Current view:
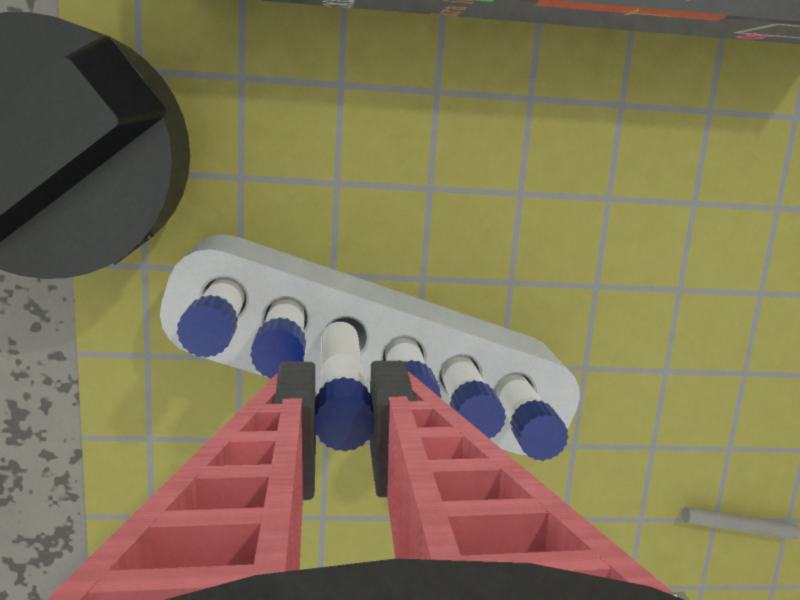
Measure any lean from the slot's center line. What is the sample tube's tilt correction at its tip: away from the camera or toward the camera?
The tip needs 1.7° away from the camera.
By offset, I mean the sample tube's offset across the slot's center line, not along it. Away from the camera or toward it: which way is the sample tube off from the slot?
toward
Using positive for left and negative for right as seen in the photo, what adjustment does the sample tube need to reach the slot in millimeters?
-1.5 mm
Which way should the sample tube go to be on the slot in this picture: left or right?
right
